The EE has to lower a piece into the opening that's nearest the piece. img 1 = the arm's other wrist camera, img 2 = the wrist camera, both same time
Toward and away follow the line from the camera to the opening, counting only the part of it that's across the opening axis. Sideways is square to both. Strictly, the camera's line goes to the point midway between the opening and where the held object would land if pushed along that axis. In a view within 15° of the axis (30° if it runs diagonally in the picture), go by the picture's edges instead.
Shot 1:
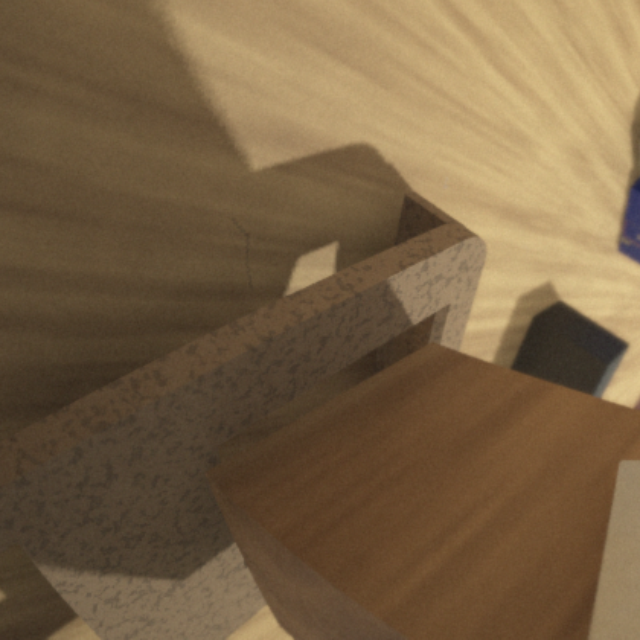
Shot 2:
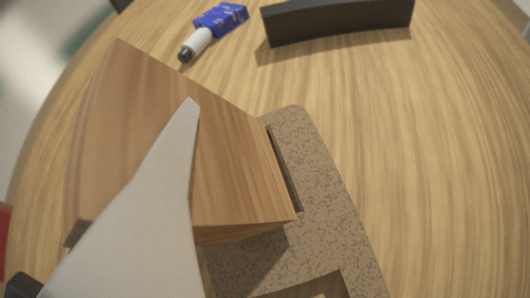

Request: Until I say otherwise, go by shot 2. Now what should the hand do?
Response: Swing the piece's back end 21° right and 9° up in the image, pivoting on its leading end. Shift the piece 2.0 mm left and 5.9 mm up in the image. Then push it straight in.
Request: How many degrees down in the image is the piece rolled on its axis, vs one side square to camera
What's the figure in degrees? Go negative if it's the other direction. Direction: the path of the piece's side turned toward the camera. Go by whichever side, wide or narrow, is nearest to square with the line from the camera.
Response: -33
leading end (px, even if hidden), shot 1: (350,482)
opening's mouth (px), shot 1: (341,439)
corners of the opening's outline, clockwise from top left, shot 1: (223,450), (443,313), (416,429), (249,561)
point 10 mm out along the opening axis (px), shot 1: (374,469)
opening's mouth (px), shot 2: (250,178)
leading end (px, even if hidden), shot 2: (249,183)
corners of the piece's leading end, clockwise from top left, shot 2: (215,156), (263,124), (296,218), (236,240)
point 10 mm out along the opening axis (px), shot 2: (245,172)
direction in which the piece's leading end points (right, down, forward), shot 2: [0.53, 0.24, 0.81]
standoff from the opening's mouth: 9.0 mm
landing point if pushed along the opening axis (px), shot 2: (253,187)
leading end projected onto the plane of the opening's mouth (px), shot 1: (320,454)
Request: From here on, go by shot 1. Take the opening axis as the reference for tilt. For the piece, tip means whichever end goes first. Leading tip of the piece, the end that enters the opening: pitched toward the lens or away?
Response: Away
